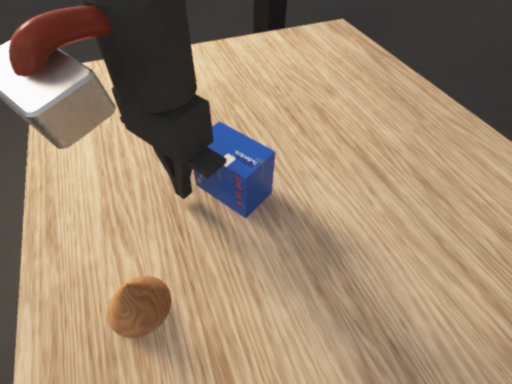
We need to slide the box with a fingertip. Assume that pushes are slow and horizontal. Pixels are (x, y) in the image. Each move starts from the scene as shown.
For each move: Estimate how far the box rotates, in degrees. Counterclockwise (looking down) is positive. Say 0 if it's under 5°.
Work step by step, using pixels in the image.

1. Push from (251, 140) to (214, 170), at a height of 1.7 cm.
Center of mass: (232, 169)
Looking along the push, its line passes 2.1 cm right of the center of mass.
Pushing on the right turns it counterclockwise.
Answer: 31

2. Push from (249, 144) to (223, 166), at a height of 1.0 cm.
Center of mass: (232, 169)
Looking along the push, its line passes 2.3 cm right of the center of mass.
Pushing on the right turns it counterclockwise.
Answer: 15
